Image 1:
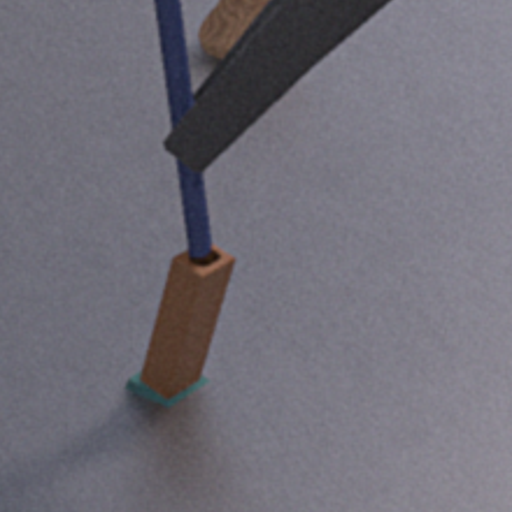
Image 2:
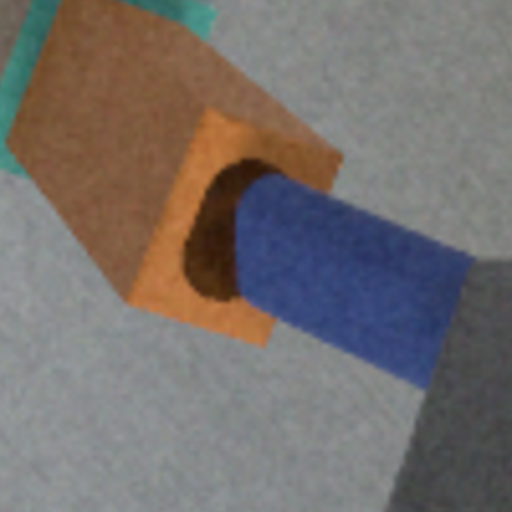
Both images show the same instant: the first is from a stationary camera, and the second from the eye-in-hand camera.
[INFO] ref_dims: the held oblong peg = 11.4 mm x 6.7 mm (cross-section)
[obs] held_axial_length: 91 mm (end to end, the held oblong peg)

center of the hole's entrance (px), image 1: [204, 257]
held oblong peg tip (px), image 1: [200, 248]
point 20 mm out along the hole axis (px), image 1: [218, 206]
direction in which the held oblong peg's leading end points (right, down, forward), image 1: [0.18, 0.89, 0.41]
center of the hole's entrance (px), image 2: [237, 230]
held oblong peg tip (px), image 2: [270, 242]
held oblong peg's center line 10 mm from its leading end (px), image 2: [348, 278]
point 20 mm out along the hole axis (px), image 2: [311, 306]
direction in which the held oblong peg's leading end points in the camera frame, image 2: [-0.70, -0.29, 0.65]
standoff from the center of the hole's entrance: 2 mm
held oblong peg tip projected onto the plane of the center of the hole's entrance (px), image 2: [261, 234]
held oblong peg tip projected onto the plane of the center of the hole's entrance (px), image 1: [198, 254]

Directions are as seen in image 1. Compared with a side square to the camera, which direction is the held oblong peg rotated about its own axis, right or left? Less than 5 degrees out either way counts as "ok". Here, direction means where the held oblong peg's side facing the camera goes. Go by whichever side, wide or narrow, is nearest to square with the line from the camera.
left

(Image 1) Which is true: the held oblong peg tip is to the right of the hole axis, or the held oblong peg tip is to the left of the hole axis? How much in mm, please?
2 mm left

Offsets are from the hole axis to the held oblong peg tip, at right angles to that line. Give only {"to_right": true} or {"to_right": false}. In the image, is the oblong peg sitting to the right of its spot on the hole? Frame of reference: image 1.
{"to_right": false}

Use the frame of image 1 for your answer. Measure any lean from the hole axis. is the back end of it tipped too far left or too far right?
left

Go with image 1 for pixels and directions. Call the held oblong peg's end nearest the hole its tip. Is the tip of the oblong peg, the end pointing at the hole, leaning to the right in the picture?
Yes

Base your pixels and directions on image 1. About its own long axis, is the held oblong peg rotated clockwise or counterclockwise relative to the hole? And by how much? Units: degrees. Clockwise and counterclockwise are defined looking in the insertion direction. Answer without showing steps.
27 degrees counterclockwise

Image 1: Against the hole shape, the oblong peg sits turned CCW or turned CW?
CCW

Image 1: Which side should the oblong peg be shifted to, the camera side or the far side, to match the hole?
The camera side, 1 mm.

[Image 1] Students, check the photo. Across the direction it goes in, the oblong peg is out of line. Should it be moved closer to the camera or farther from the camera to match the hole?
Closer

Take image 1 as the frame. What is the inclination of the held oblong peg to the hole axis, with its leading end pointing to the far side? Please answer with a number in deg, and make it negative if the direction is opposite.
-5
